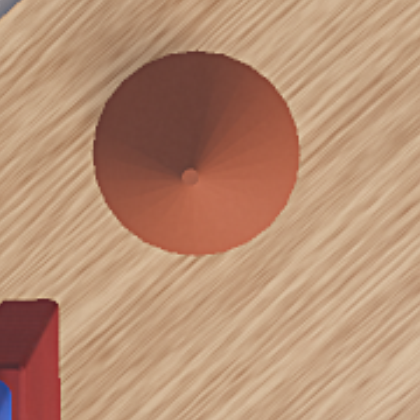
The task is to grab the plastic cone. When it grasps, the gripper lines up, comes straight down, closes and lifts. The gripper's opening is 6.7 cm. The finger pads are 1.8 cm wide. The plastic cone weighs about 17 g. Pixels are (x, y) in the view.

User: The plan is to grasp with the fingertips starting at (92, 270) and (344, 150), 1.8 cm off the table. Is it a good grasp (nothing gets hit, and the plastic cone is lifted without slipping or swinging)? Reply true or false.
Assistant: false
